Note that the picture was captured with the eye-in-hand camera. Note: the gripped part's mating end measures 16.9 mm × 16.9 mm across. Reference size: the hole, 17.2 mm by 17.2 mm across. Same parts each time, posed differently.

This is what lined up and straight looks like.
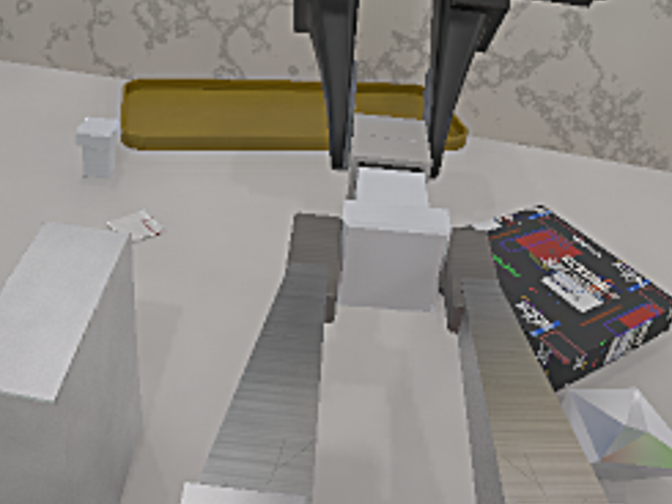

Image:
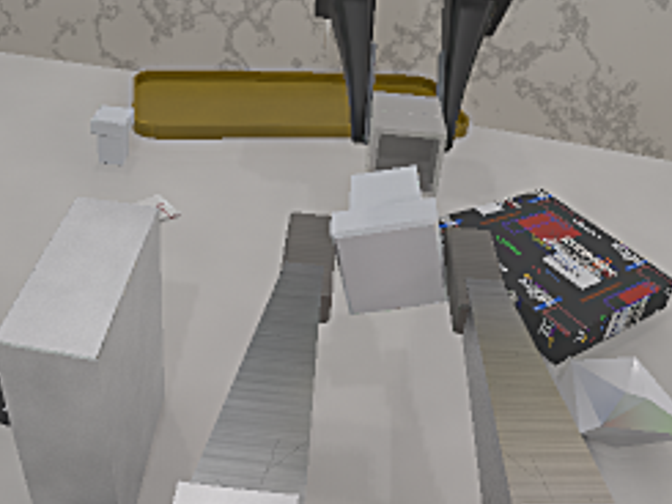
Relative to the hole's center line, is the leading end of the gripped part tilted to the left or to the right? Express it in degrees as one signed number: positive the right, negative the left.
0

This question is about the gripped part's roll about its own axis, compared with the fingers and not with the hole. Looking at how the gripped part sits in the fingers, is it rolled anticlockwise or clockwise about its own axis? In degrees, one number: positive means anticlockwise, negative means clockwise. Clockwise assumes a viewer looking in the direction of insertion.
16

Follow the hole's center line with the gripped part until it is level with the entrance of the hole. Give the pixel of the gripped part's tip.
[386, 160]

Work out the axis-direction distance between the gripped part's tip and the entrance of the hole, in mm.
20.7 mm

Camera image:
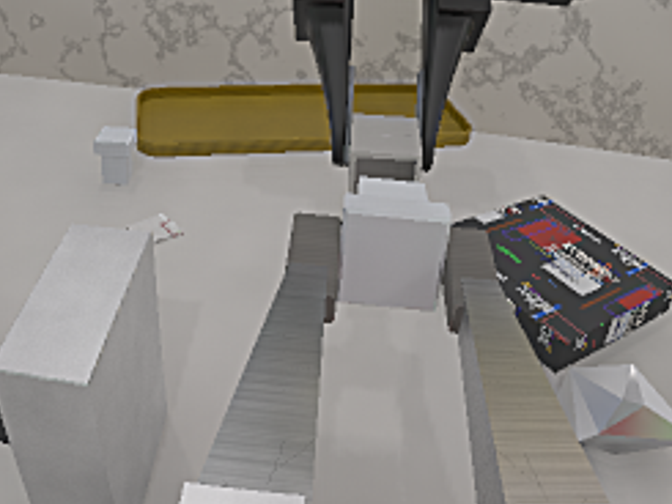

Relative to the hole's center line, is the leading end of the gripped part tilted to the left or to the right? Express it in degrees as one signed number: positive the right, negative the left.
0

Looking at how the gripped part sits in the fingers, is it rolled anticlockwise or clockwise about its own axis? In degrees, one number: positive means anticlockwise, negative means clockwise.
0

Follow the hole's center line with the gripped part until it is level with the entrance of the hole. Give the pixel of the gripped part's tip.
[386, 171]

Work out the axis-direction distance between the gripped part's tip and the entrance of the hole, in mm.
21.0 mm

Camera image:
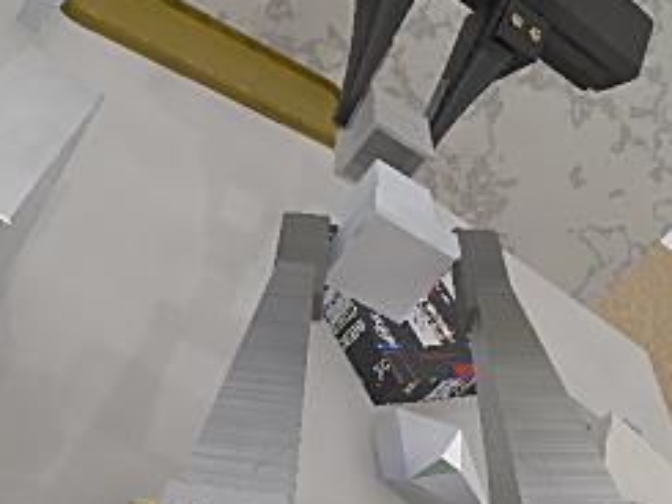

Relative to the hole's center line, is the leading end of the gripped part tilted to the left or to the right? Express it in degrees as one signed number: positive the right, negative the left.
0

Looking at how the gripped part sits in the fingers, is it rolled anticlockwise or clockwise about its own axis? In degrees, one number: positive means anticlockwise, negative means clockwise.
-28

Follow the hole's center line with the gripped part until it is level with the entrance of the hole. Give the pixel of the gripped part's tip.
[383, 165]

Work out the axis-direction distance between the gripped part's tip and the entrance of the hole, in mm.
18.2 mm

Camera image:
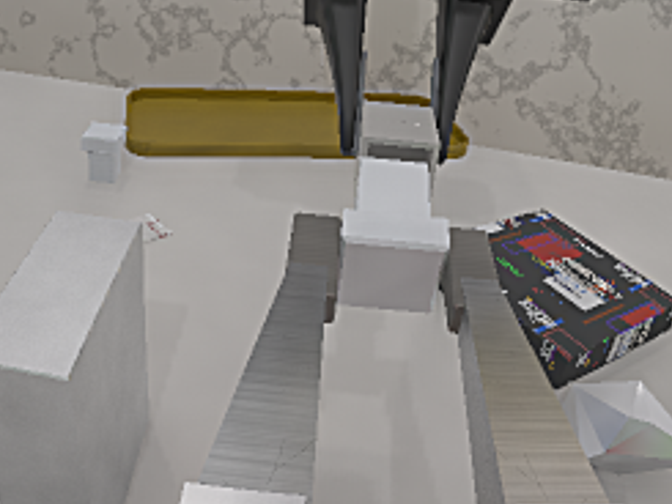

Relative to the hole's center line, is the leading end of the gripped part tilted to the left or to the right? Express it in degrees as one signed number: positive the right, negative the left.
3

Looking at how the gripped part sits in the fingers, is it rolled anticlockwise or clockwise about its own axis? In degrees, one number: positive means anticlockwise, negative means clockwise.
0

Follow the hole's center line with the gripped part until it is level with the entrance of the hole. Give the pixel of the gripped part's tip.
[389, 168]

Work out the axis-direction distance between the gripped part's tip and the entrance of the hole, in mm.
9.3 mm

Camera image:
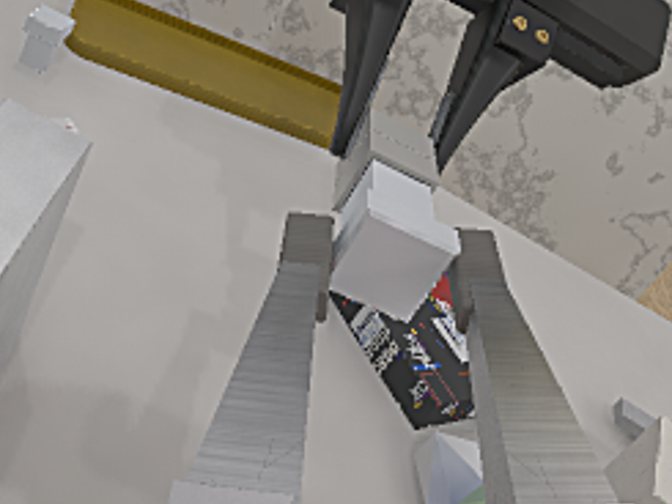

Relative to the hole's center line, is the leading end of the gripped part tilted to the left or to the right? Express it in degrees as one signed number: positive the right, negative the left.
0

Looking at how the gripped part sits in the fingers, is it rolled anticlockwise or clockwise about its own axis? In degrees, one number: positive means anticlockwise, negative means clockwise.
-22

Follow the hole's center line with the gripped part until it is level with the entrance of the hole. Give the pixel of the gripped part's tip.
[385, 197]

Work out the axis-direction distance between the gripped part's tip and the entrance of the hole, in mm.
0.2 mm

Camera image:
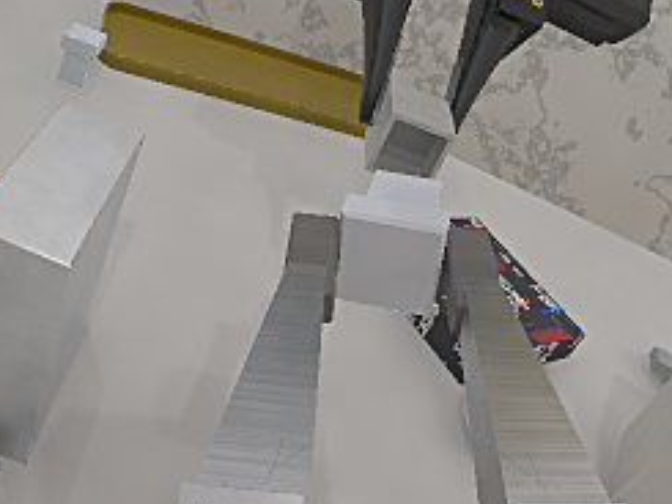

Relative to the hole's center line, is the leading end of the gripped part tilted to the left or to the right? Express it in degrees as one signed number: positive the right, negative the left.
9

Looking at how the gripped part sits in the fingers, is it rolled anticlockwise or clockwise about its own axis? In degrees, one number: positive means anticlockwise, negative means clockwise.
0

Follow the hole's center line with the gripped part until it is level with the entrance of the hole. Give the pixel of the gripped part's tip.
[400, 152]

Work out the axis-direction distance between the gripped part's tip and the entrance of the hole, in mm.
29.4 mm

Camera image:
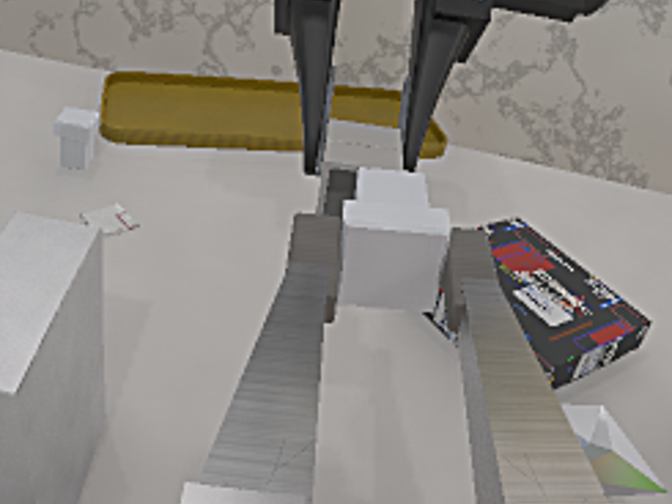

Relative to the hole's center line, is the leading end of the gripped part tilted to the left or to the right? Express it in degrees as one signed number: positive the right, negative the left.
0

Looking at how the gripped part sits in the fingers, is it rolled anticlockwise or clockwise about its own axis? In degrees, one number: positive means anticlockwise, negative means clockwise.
0

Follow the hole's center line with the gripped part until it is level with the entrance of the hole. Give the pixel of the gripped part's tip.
[387, 197]

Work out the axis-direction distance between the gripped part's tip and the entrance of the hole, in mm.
0.1 mm
